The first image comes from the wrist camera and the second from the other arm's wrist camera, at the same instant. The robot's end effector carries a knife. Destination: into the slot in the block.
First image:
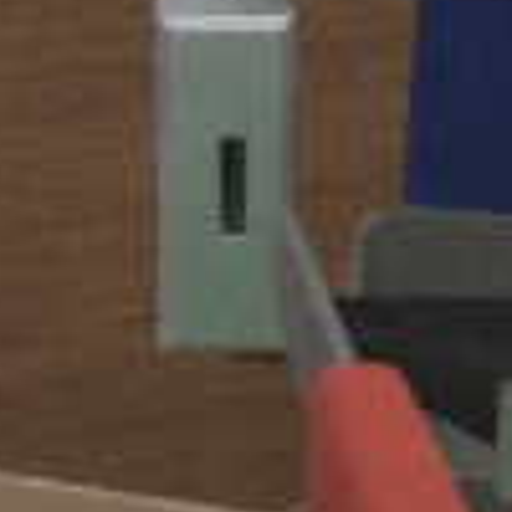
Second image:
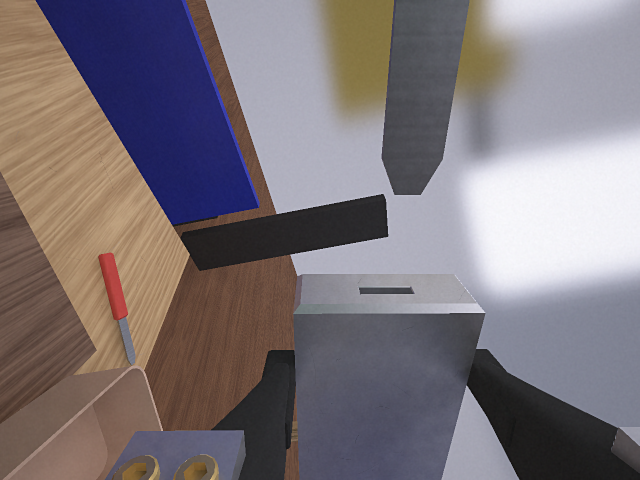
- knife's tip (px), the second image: (407, 194)
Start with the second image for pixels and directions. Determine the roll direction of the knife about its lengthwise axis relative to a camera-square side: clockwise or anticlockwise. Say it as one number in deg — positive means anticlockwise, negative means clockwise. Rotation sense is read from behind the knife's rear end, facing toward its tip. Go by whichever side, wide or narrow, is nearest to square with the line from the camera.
17
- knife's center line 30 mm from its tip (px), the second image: (426, 37)
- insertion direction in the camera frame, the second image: [0.00, 0.91, 0.41]
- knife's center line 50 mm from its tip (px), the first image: (340, 416)
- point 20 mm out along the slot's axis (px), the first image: (239, 233)
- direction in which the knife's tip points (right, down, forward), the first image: [-0.08, -0.30, 0.95]
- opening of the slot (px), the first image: (233, 189)
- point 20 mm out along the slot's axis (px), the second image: (392, 221)
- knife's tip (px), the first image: (275, 241)
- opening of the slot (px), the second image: (385, 289)
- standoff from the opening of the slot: 28 mm
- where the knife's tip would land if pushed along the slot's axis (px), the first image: (261, 178)
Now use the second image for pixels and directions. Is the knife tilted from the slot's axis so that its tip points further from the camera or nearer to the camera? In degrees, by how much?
further, 3°
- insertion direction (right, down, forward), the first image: [-0.02, -0.29, 0.96]
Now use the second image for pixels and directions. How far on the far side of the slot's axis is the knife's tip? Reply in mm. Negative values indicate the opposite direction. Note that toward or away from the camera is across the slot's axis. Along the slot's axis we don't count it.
-3
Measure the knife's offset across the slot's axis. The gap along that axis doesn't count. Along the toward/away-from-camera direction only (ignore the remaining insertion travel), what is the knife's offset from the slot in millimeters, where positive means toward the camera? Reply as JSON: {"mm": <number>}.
{"mm": 3}
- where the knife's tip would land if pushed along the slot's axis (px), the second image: (394, 298)
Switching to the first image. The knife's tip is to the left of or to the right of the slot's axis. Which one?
right
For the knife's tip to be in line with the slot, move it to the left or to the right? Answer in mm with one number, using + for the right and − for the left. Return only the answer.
-4
